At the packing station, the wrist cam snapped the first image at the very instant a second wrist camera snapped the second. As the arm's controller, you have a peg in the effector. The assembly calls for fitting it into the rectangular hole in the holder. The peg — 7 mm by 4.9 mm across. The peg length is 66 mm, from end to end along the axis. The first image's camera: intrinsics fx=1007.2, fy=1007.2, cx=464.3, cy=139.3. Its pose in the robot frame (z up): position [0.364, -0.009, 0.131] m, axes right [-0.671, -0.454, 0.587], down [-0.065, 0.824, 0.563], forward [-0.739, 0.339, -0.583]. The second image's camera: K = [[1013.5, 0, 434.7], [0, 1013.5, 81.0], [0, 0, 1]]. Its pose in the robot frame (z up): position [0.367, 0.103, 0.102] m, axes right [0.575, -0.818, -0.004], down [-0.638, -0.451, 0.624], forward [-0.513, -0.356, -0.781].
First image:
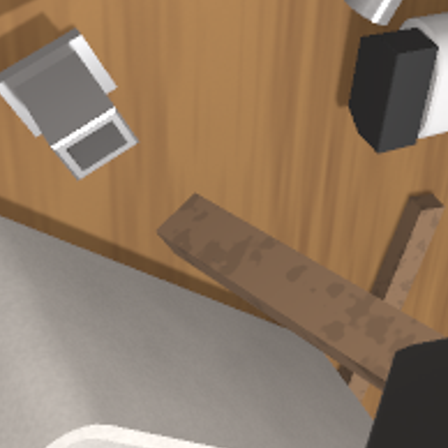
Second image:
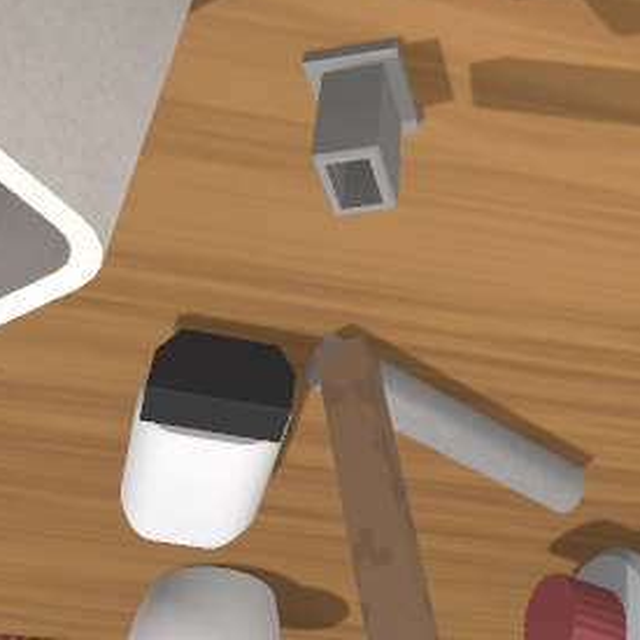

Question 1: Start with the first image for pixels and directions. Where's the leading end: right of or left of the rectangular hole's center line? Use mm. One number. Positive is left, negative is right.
-4
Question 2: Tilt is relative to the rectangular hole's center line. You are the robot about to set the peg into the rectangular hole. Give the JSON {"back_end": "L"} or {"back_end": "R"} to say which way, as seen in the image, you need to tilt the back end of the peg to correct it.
{"back_end": "L"}
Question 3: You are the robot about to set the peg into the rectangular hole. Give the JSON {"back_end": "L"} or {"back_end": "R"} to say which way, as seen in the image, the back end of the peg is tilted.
{"back_end": "R"}
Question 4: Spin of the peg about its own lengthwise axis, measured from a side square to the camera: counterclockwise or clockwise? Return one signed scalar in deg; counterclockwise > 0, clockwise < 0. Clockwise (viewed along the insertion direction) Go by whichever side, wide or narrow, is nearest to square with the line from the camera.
-15
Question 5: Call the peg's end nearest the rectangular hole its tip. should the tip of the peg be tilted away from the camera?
no
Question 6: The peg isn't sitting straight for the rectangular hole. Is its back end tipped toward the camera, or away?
Toward
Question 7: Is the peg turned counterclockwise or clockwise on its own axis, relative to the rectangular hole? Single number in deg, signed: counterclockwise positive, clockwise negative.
2
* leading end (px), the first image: (185, 223)
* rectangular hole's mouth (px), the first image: (97, 146)
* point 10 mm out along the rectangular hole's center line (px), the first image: (124, 187)
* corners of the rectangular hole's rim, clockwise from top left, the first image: (65, 149), (112, 120), (128, 142), (82, 171)
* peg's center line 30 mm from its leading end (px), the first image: (329, 312)
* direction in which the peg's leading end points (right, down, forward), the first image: [-0.71, -0.28, 0.64]
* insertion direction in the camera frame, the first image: [-0.59, -0.56, 0.58]
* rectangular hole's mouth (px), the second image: (354, 184)
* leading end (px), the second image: (346, 356)
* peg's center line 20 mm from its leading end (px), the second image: (388, 559)
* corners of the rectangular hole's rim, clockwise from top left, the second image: (324, 165), (368, 158), (383, 203), (341, 209)
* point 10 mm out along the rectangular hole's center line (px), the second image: (348, 249)
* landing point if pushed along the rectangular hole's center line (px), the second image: (359, 207)
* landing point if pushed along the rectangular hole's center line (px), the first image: (122, 132)
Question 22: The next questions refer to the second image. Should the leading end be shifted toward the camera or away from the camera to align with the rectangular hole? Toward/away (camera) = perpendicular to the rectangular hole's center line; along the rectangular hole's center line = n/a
toward
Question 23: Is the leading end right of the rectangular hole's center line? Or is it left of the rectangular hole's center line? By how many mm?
right, 1 mm
